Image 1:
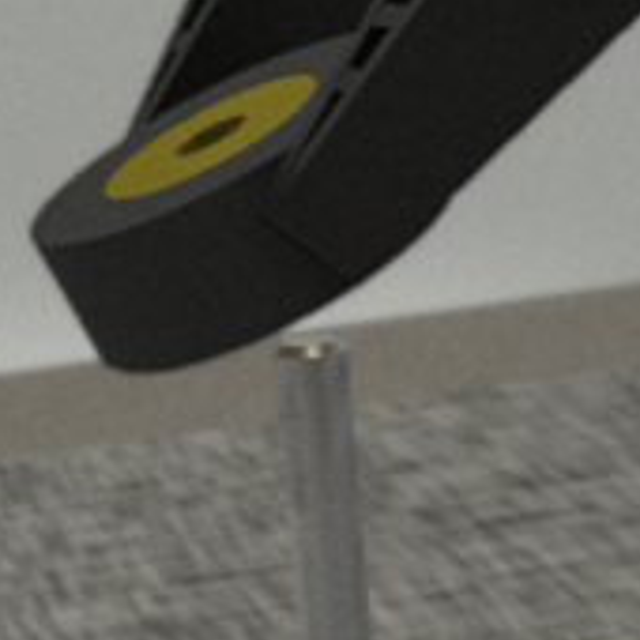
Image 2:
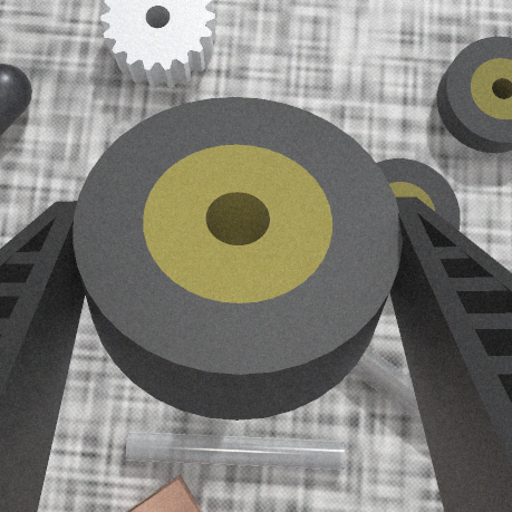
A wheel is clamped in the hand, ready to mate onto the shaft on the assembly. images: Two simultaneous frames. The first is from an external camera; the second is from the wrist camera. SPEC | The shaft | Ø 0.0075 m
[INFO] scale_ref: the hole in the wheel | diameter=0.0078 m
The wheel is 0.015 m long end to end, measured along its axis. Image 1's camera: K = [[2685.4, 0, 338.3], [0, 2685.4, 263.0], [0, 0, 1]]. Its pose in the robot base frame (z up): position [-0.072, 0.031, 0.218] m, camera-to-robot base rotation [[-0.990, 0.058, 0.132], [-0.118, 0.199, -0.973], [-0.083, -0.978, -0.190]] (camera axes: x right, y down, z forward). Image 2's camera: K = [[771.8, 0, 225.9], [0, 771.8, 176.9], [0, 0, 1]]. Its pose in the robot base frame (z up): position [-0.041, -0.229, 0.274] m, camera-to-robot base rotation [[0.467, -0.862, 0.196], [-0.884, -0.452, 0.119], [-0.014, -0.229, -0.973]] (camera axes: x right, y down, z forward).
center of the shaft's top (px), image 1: (309, 339)
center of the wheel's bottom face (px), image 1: (281, 266)
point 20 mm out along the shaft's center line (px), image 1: (291, 139)
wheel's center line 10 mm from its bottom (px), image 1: (233, 179)
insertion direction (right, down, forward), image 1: [0.08, 0.98, 0.19]
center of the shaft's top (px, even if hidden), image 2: (235, 299)
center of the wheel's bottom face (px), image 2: (234, 278)
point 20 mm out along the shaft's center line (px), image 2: (235, 286)
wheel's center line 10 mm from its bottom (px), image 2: (236, 239)
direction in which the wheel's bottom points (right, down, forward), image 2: [-0.01, 0.60, 0.80]
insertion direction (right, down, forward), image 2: [0.01, 0.23, 0.97]
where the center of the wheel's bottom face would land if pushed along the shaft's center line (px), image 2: (235, 283)
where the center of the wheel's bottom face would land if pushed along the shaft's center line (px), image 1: (288, 343)
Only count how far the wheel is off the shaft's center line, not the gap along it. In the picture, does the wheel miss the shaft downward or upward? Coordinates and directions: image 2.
It misses upward in the picture.
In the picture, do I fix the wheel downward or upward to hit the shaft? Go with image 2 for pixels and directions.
Fix it downward in the picture.
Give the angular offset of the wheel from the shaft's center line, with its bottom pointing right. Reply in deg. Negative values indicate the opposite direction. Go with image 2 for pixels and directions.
-2
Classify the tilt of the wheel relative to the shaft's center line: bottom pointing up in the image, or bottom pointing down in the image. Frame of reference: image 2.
down
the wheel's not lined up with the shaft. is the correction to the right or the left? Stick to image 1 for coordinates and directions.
to the right
